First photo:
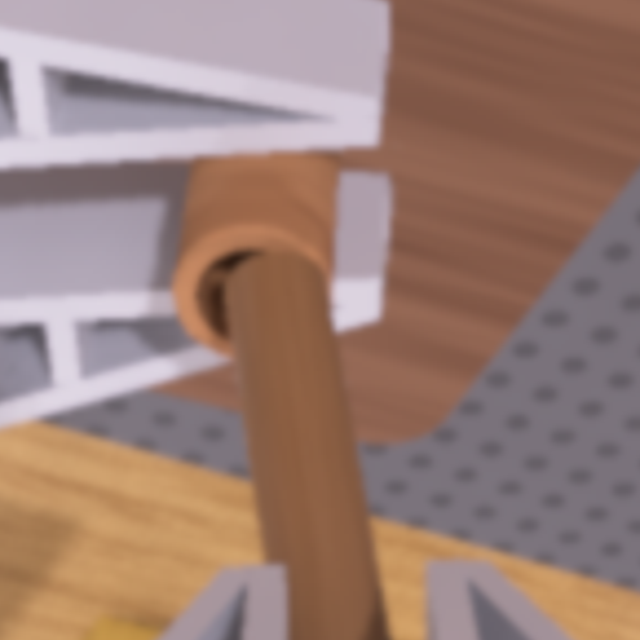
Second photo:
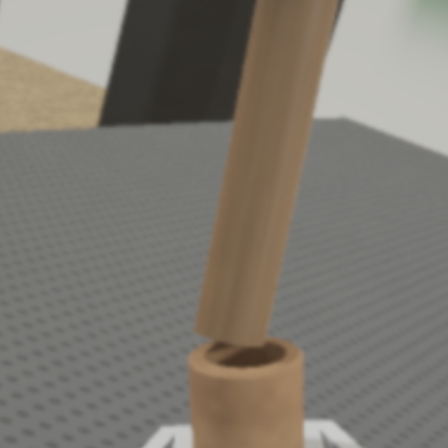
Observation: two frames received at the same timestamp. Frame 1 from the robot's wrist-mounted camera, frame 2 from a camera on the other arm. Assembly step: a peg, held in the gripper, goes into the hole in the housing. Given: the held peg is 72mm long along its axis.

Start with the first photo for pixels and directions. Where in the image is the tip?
[276, 288]
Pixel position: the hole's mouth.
[252, 298]
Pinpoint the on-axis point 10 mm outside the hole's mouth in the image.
[243, 382]
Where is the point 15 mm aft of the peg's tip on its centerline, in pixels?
[303, 458]
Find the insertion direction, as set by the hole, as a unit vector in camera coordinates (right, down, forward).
[0.06, -0.68, 0.73]
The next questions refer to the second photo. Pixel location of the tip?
[229, 336]
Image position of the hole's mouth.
[245, 353]
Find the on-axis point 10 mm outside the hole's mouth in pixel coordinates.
[242, 249]
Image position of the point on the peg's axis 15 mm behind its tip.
[261, 177]
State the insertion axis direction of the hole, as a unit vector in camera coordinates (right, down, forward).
[0.05, 0.89, 0.46]
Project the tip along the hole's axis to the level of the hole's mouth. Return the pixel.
[229, 347]
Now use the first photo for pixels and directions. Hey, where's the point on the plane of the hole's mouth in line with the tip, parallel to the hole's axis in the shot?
[276, 279]
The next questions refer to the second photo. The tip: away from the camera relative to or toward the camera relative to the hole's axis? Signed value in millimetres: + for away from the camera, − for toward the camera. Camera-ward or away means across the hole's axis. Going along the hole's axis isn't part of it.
1.7
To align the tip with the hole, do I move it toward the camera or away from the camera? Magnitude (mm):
1.7 mm toward
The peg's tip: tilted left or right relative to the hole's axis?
left
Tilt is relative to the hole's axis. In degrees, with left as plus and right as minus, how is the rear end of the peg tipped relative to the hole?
-13°
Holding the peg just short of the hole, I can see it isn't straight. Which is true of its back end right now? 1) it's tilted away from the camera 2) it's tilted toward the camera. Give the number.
1
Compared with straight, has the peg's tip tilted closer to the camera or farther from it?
Closer to the camera.
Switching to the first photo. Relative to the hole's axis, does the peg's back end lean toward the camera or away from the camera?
away
